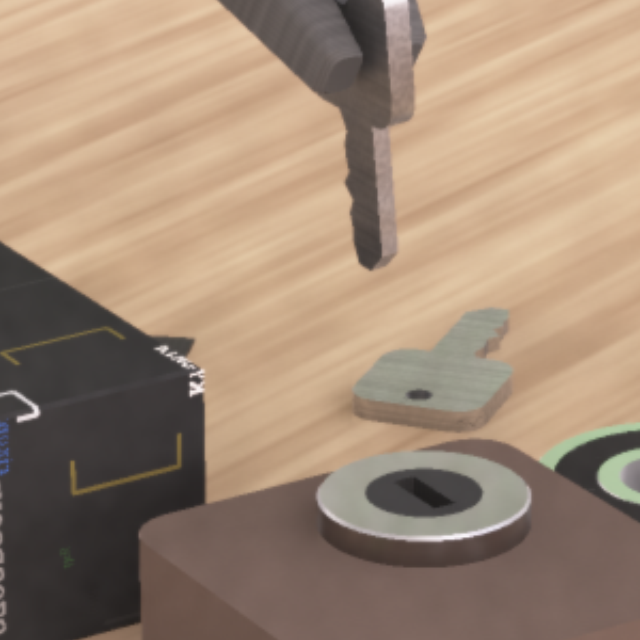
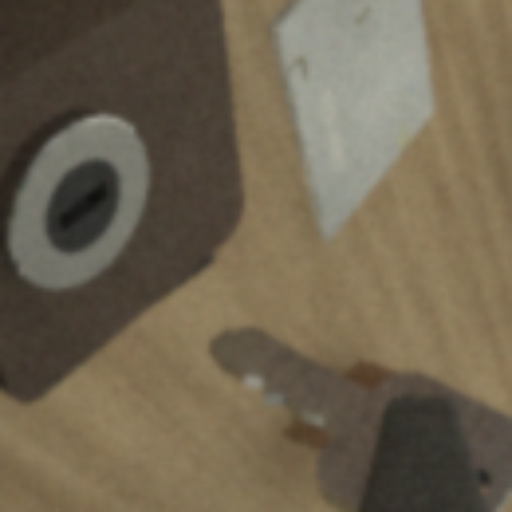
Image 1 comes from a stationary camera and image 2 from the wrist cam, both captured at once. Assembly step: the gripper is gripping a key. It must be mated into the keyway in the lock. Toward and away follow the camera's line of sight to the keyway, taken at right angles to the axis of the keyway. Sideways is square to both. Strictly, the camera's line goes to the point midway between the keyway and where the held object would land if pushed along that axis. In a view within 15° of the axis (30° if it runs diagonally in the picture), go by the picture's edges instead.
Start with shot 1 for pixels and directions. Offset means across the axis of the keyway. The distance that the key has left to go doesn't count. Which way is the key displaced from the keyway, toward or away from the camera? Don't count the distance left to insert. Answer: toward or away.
away
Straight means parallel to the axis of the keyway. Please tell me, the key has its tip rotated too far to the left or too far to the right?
Too far to the right.
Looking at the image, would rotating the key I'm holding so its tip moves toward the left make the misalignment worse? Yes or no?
No
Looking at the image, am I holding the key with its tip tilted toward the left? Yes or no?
No
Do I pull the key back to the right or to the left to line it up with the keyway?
right
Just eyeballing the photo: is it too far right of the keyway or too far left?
It's too far left.
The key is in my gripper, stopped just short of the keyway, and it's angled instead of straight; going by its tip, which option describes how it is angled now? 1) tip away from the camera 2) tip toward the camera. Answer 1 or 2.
1
